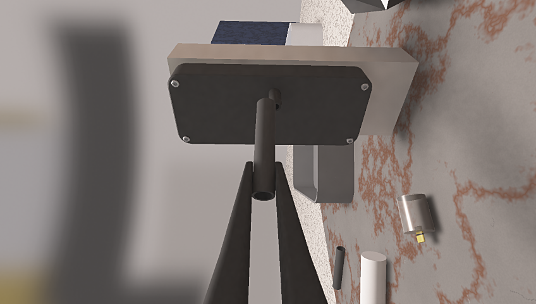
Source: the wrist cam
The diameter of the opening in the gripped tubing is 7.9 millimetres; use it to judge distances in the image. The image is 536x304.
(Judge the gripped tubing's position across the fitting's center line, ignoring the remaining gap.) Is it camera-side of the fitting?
Yes.

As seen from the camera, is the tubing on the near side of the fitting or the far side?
near

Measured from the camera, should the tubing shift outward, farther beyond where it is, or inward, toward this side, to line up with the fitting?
Outward

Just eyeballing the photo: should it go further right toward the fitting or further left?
It should go further right.

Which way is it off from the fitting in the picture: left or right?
Left

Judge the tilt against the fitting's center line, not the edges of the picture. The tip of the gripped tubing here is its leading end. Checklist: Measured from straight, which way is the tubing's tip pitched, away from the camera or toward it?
The tip is pitched 16° toward the camera.

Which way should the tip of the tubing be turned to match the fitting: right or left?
Left

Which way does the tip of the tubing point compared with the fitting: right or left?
Right

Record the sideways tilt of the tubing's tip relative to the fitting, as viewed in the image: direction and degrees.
Right, 3°
